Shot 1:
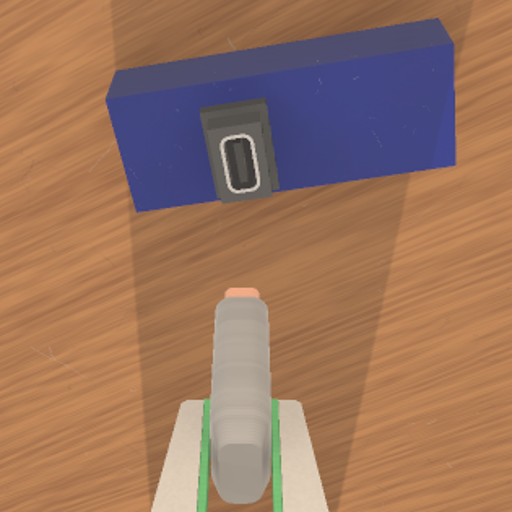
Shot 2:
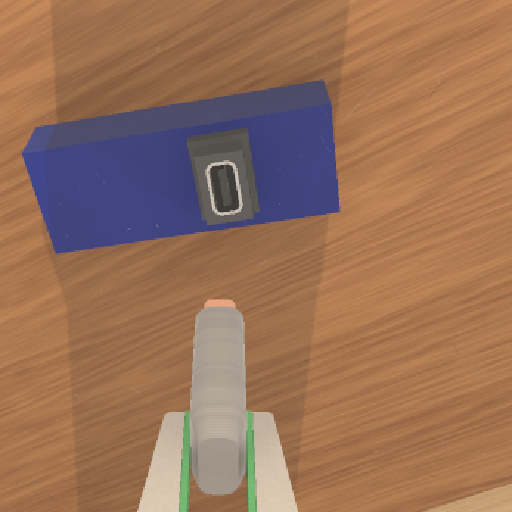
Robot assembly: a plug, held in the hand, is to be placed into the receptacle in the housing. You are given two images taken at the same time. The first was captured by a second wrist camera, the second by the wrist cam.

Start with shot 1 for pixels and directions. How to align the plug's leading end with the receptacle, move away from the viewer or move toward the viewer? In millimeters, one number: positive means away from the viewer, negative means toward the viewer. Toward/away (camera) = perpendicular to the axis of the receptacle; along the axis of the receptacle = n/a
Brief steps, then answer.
Shot 1: tip at [242, 316], receptacle at [240, 164]
Shot 2: tip at [219, 326], receptacle at [224, 188]
Let g be the gap along the axis, d the offset away from shot 1's camera, and s the offset to the right in shot 1
s ≈ 0.9 mm
In shot 1 it looks 31.8 mm out along the axis: 0.43 g + 0.9 d = 31.8
In shot 2 it looks 31.4 mm out along the axis: 0.42 g - 0.91 d - 0.01 s = 31.4
Solving: g = 74.4 mm, d = -0.2 mm
=> 0.2

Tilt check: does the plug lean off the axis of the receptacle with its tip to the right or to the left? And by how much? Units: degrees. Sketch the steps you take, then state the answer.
Tip at [242, 316]
30 mm back along its center line: [241, 412]
If it were straight, that would be at [241, 411]
The difference has a component of 0.1 px to the right
At about 5.43 px/mm, that's 0.1 / 5.43 = 0.0 mm
Its rear end leans asin(0.0 / 30) = 0° that way
=> 0°

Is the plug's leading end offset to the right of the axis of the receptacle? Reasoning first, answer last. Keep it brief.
Tip at [242, 316], receptacle at [240, 164]
Gap along the axis ≈ 74.5 mm
Pushed straight in, it lands at [243, 163]
Its miss has a component of 3.3 px to the right
Scale that way ≈ 3.52 px/mm
Offset = 3.3 / 3.52 = 0.9 mm
=> Yes

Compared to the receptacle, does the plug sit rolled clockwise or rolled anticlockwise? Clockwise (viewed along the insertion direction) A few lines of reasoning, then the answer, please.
Across its tip, its midline runs from [225, 316] to [258, 316]
Matched to the receptacle, that would run from [225, 318] to [258, 314]
So it's rolled about 9° clockwise
=> Clockwise
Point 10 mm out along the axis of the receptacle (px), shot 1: [240, 180]
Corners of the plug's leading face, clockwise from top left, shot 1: [224, 286], [259, 286], [258, 345], [225, 345]
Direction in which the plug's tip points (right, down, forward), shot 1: [0.00, -0.60, 0.80]
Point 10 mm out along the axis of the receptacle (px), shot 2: [224, 203]
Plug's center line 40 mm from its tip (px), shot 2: [218, 446]
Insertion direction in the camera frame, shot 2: [0.00, -0.60, 0.80]
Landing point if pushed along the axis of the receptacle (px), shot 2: [221, 189]

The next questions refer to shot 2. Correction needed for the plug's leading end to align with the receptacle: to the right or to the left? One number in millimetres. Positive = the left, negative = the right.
-0.9

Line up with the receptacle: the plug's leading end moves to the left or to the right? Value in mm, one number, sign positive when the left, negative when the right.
-0.9
